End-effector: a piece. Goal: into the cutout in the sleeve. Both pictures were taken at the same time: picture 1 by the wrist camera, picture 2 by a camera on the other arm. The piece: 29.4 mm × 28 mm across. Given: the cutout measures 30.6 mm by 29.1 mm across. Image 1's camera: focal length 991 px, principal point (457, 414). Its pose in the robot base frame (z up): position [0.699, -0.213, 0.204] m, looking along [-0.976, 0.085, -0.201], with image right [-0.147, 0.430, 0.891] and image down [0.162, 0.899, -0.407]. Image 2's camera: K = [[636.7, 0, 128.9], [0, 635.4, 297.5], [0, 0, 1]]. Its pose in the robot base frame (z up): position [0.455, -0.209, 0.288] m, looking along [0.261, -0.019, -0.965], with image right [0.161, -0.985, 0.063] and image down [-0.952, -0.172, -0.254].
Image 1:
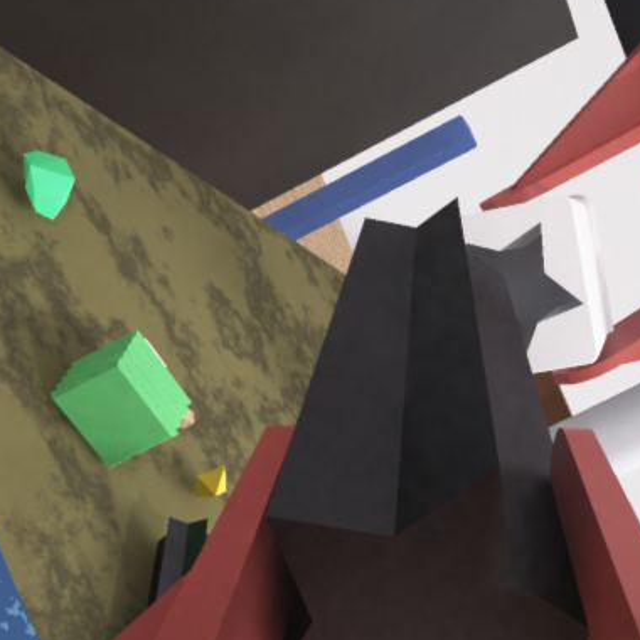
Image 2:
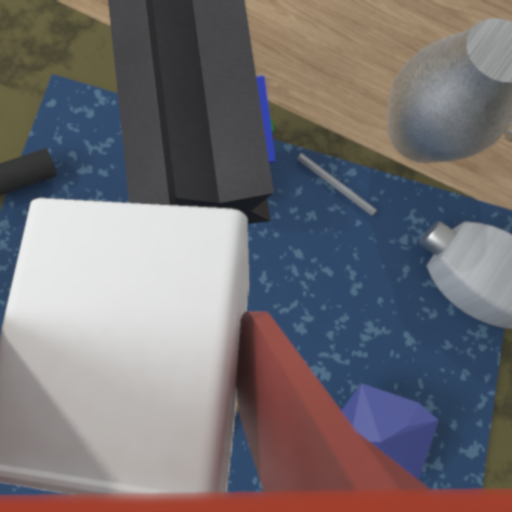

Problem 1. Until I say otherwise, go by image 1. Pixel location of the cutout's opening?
(507, 293)
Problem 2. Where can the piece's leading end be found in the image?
(426, 269)
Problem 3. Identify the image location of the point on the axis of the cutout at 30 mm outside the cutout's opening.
(483, 304)
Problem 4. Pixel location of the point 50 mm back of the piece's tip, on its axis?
(424, 347)
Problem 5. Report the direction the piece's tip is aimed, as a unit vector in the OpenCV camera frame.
[-0.03, -0.37, 0.93]
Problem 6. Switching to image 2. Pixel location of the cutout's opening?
(149, 246)
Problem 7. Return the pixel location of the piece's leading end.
(208, 217)
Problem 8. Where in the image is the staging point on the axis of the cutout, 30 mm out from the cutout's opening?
(172, 103)
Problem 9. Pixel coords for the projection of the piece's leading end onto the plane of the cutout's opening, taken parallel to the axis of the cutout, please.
(200, 276)
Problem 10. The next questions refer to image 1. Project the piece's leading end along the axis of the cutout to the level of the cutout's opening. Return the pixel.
(439, 267)
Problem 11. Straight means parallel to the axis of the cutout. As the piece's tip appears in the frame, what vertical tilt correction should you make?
Tip tilted down
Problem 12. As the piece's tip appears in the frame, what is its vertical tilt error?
Tip tilted up
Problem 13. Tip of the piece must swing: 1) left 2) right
2
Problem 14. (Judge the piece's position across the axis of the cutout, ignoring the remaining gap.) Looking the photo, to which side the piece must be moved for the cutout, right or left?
Right
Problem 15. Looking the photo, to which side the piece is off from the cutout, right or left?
Left
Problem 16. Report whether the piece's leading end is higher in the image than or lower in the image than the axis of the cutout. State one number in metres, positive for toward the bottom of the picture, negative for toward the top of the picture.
-0.005
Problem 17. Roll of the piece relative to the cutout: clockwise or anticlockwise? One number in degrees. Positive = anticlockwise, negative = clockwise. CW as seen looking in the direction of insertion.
1
